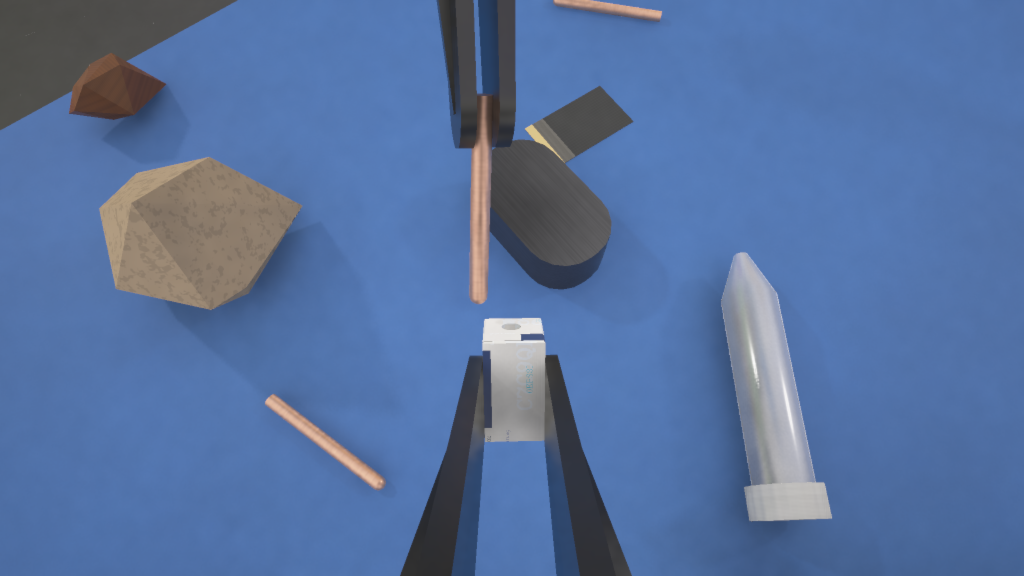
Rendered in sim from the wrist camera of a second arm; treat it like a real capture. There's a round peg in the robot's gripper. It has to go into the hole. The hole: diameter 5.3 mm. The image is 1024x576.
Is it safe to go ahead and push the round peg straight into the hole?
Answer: No. Swing the round peg's back end 3° to the left and 7° away from the viewer, pivoting on its tip. Shift the round peg 8.8 mm to the right and 2.5 mm toward the viewer. Then push it straight in.
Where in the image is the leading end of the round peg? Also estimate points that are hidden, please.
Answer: [478, 303]
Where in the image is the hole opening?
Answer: [511, 326]
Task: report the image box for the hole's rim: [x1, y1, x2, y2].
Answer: [501, 323, 520, 330]
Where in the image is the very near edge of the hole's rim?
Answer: [511, 330]
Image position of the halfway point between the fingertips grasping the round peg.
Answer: [482, 147]
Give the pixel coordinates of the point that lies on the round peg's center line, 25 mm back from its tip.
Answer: [480, 214]
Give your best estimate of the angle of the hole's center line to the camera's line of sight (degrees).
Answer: 69
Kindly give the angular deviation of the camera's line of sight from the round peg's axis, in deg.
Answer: 65
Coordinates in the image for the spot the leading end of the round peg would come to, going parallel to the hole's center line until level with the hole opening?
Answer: [478, 324]
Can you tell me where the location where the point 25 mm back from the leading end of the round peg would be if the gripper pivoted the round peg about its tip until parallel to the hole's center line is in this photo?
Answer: [475, 211]
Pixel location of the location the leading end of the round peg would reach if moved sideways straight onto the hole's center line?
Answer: [511, 305]
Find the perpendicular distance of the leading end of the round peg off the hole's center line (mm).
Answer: 9.2
